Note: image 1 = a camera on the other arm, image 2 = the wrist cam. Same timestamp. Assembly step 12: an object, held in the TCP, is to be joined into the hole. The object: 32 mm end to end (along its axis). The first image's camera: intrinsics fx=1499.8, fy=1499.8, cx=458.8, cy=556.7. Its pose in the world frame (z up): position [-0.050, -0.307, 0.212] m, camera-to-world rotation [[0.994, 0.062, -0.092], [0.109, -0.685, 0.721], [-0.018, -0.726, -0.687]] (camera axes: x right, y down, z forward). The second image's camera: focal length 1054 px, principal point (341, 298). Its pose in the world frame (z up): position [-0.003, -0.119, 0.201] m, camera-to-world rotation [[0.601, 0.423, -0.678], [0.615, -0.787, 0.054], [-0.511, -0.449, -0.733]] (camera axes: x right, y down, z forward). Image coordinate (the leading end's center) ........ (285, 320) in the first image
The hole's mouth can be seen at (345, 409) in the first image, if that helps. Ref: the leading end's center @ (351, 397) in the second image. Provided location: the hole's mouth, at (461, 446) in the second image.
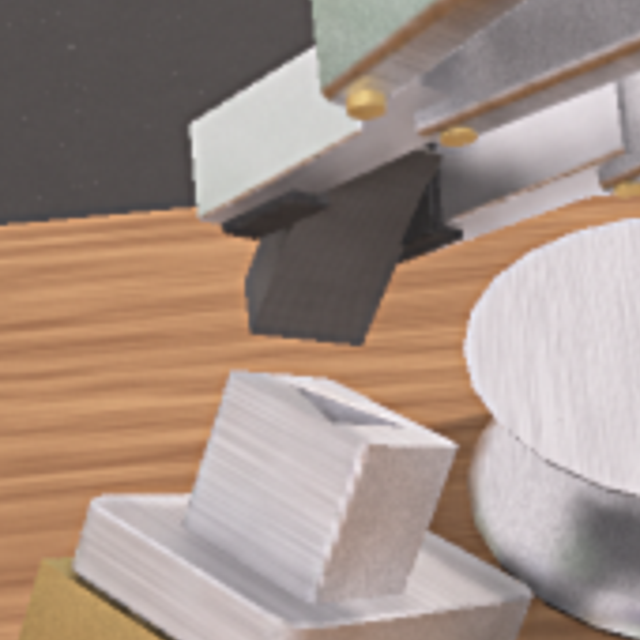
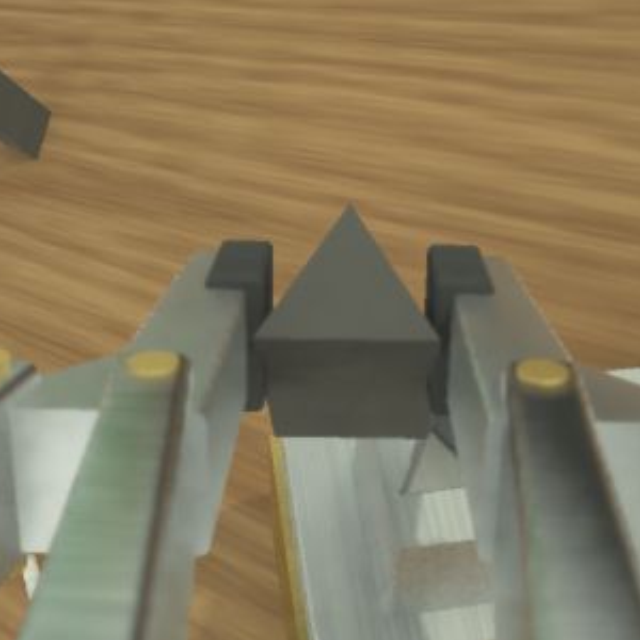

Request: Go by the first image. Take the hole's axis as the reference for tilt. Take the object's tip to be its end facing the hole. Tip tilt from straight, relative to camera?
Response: 9° away from the camera.
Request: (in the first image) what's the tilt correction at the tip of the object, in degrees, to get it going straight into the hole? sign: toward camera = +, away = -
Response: +9°
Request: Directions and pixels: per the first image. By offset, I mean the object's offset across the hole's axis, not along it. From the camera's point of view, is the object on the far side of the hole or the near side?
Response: The near side
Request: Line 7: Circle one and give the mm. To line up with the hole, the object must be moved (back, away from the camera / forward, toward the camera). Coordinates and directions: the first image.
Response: Back, away from the camera, 11.6 mm
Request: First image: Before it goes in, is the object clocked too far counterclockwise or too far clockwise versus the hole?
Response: clockwise
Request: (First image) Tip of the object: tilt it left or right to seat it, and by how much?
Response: Right by 4°
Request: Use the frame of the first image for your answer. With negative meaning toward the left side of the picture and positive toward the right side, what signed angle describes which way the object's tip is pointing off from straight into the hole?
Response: -4°
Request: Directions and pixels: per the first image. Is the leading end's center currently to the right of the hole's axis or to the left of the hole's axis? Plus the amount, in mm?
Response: left, 13.2 mm
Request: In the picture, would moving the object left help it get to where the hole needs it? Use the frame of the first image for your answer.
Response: No
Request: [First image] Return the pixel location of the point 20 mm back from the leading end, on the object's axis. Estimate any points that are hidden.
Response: (333, 199)
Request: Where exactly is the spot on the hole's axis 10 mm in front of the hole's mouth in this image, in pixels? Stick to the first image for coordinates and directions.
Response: (365, 351)
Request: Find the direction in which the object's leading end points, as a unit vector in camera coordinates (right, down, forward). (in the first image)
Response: [-0.40, 0.82, 0.41]
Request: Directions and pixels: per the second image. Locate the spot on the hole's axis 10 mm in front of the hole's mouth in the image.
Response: (470, 412)
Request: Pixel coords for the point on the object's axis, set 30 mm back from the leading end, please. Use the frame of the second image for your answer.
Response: (348, 298)
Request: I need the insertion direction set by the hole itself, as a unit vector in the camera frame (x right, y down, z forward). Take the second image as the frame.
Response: [-0.04, 0.61, 0.79]
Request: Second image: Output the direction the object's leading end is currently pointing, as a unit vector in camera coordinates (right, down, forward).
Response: [0.02, 0.47, 0.88]
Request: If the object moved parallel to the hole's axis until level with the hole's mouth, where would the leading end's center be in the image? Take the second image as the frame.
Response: (347, 440)
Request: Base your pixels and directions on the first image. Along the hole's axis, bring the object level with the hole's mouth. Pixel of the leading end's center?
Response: (261, 396)
